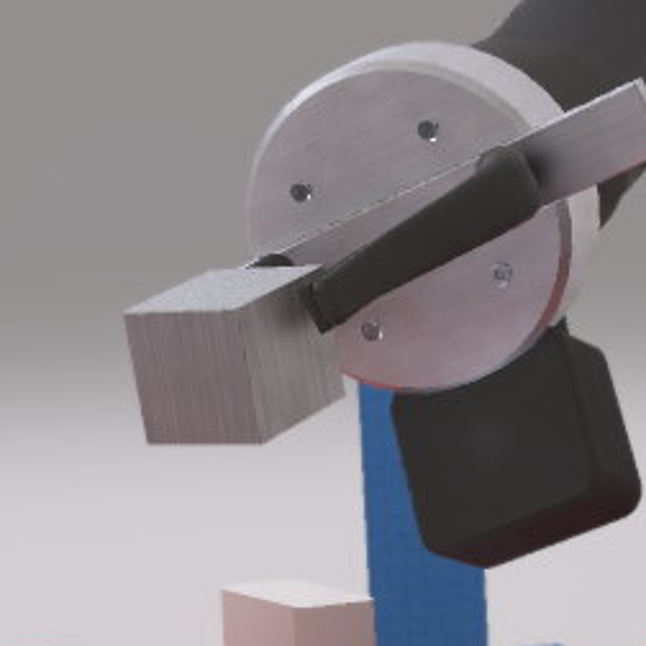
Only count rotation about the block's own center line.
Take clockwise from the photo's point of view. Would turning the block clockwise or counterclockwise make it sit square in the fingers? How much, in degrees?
19° counterclockwise

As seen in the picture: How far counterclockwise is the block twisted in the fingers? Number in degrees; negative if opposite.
-19

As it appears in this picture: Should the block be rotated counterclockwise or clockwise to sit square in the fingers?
counterclockwise

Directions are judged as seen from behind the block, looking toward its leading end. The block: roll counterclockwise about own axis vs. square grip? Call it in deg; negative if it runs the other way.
19
